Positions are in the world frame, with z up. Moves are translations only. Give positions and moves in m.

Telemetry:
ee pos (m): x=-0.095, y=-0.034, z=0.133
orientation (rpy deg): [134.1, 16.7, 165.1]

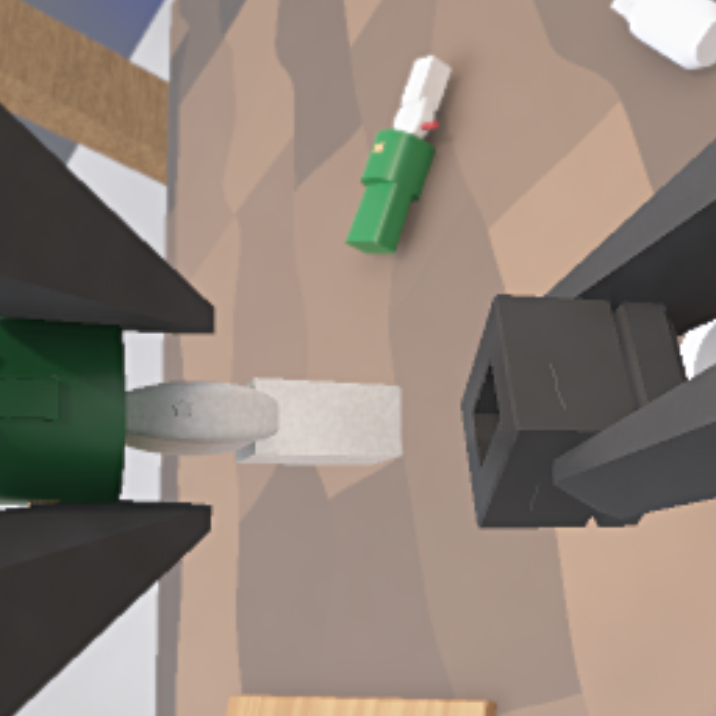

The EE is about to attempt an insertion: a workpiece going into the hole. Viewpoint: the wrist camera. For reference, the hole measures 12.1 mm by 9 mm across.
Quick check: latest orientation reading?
[134.1, 16.7, 165.1]
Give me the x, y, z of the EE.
x=-0.095, y=-0.034, z=0.133
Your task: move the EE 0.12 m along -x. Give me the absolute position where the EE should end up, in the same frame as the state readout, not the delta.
x=-0.215, y=-0.034, z=0.133
